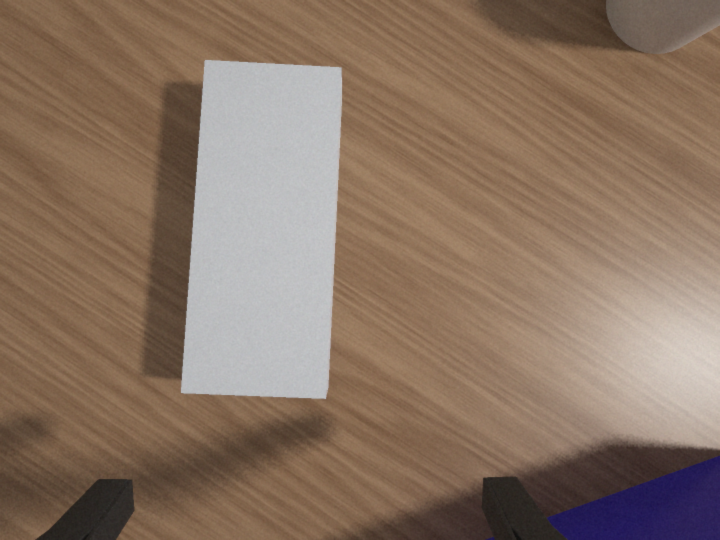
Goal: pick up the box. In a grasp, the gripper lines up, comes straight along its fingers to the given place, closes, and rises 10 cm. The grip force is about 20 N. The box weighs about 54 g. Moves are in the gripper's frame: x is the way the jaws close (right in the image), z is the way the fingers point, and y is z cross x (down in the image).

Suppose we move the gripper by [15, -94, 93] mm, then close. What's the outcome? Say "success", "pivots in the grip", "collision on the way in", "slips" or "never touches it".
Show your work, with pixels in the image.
Open fingertips: [239, 171] and [472, 174]
Their height above the table: 6 mm
Way in: a finger hits the box at [200, 183].
Answer: collision on the way in
